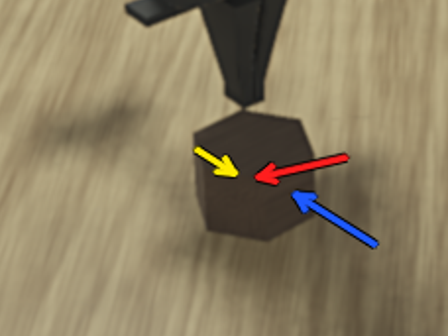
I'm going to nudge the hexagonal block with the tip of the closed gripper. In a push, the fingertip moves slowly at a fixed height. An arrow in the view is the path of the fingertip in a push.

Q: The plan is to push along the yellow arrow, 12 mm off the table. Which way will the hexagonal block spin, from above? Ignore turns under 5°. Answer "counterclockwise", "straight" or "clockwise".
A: straight
